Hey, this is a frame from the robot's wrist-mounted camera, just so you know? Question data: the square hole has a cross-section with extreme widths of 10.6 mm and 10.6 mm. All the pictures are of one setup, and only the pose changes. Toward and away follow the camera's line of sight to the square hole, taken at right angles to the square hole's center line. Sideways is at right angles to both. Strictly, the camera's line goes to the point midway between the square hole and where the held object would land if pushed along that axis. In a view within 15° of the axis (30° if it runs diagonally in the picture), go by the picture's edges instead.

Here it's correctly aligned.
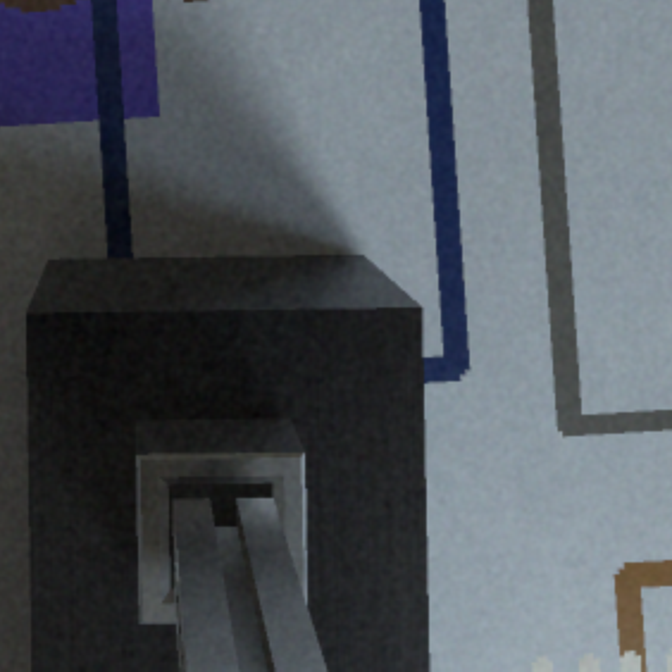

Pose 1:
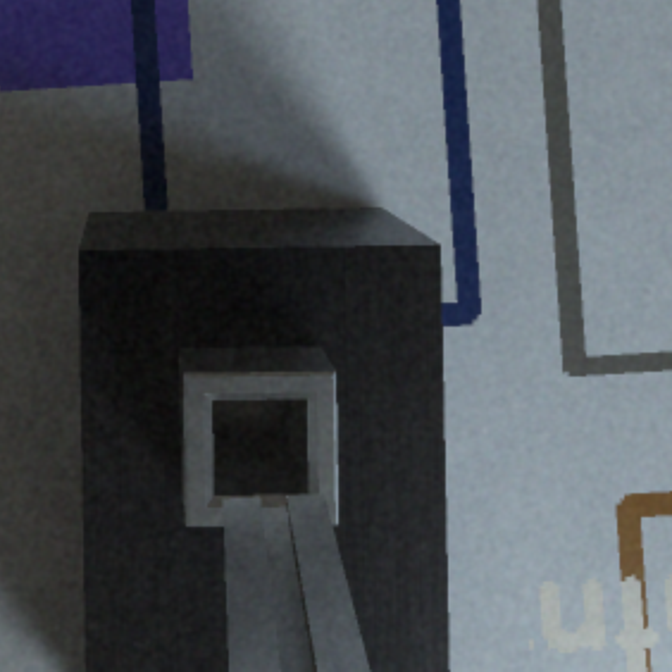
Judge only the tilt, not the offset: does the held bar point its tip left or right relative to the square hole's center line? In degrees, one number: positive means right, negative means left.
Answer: 3
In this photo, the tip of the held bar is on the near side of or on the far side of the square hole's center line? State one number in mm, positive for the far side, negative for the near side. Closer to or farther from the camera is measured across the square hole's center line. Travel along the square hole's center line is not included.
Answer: 4
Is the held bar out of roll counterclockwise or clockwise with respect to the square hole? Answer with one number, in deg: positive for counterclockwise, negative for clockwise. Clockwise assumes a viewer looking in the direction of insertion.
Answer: 3
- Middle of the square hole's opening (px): (261, 450)

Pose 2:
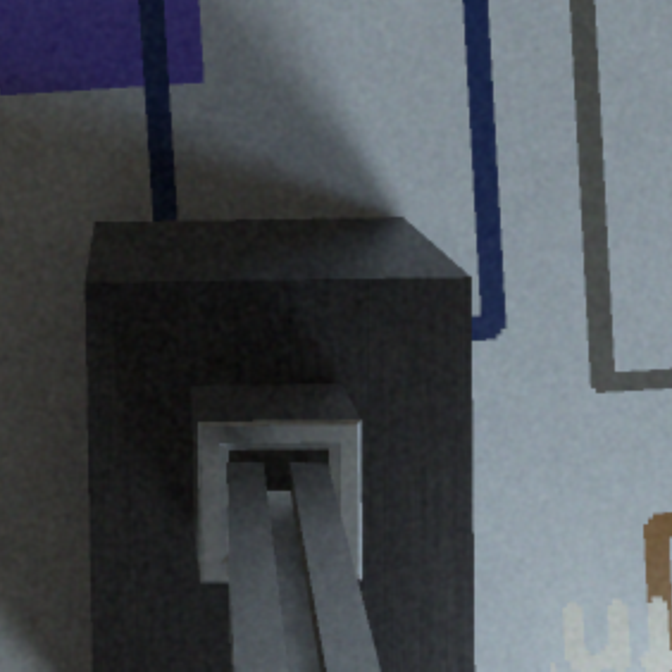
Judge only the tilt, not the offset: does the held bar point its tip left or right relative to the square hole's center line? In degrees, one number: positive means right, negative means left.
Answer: 3
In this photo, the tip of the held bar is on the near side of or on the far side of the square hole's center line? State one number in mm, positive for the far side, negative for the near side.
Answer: -2
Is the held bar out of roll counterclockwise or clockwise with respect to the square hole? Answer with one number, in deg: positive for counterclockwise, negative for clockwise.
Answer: 0
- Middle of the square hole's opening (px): (280, 502)

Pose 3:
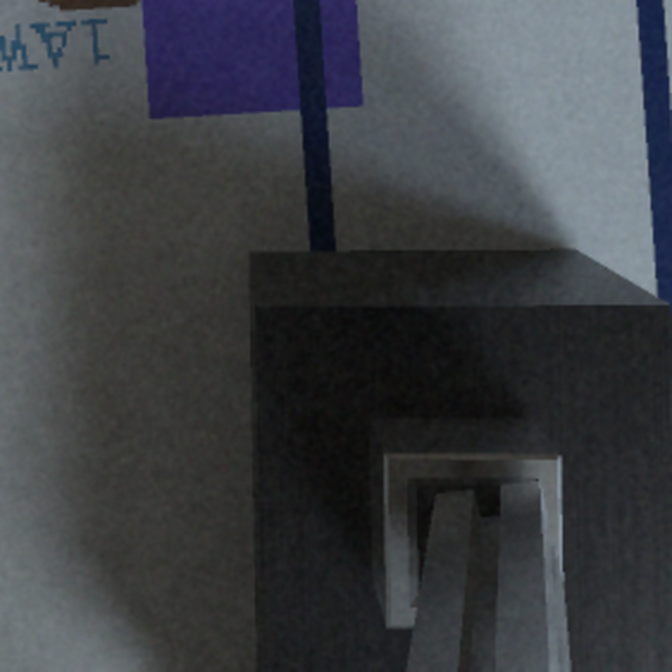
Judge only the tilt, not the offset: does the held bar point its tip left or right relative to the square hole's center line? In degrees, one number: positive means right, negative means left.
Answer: 11
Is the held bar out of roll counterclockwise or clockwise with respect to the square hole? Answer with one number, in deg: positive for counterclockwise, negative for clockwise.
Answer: 12
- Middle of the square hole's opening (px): (473, 543)

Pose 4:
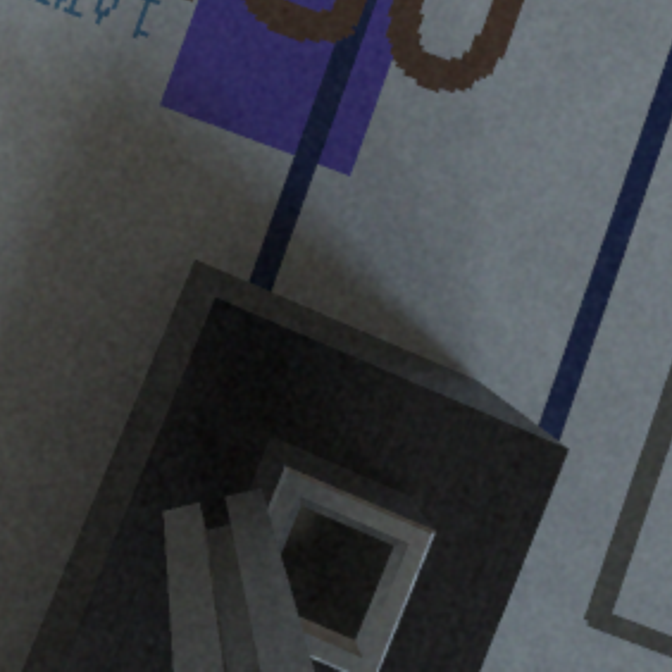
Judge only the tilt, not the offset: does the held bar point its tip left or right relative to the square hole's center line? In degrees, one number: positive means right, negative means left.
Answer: 2
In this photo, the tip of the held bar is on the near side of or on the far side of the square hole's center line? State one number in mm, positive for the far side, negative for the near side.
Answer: -9
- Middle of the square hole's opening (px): (329, 576)

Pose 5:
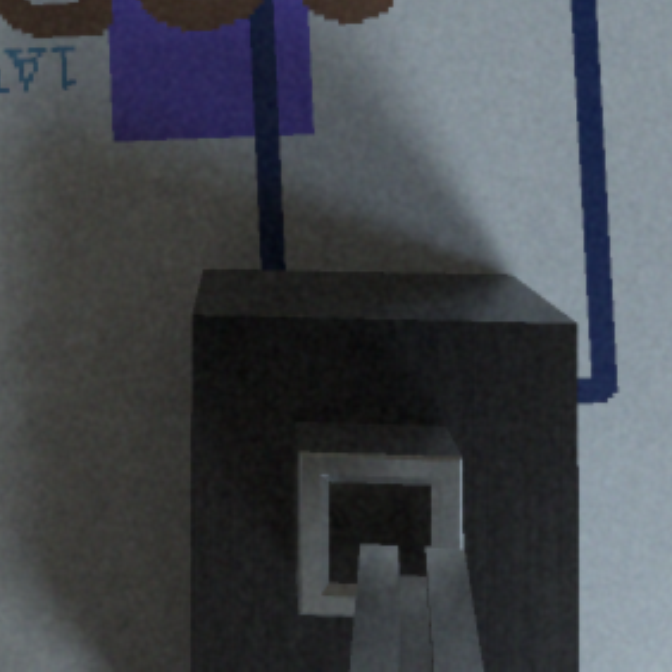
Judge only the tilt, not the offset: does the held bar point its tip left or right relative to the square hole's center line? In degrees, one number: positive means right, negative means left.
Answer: 5
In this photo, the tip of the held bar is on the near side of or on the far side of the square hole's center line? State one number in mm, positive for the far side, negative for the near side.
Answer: 3
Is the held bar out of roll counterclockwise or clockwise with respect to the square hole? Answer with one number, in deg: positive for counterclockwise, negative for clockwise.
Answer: 1
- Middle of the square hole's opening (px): (380, 537)

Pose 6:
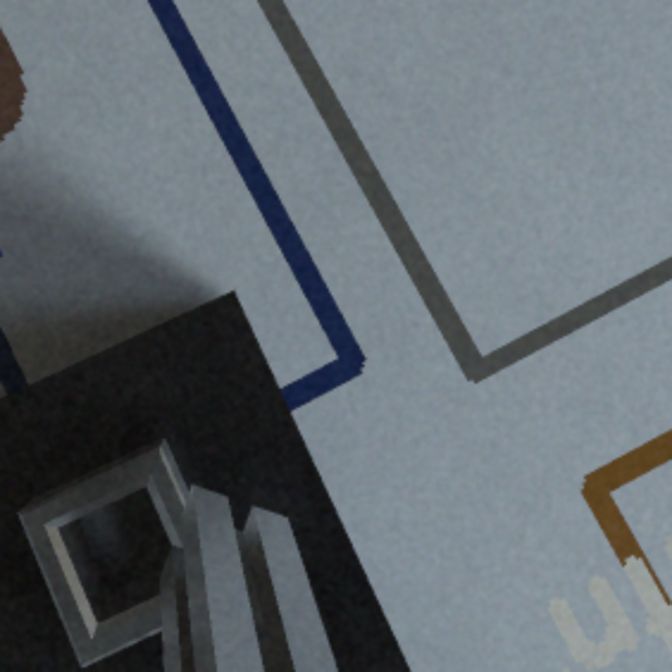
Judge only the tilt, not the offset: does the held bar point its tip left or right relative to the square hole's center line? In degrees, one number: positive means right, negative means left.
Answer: -3
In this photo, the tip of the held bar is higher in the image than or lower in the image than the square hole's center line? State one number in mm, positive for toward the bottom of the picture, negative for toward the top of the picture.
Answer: -2
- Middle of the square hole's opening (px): (121, 556)

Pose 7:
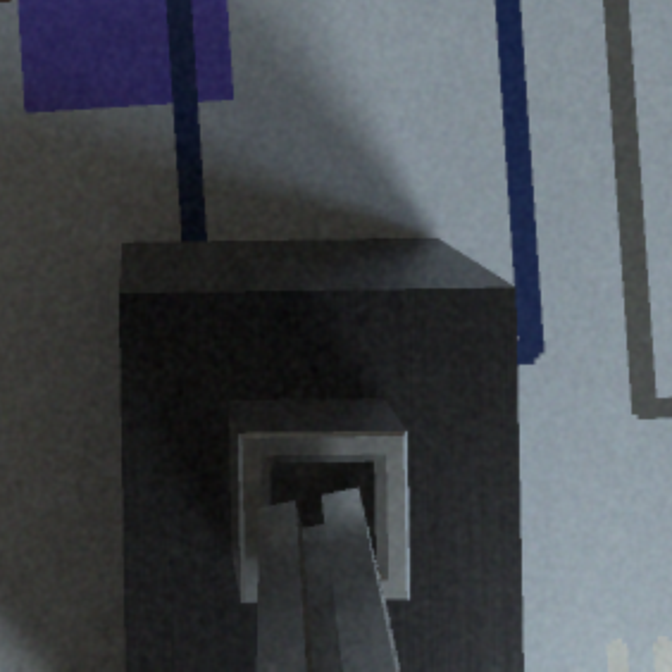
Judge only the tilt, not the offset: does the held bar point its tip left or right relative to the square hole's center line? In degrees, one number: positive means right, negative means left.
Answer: 5
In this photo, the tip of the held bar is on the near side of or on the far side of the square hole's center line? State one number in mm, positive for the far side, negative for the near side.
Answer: 1
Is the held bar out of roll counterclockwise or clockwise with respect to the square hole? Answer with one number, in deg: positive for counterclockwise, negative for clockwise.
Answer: 13
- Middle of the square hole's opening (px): (324, 518)
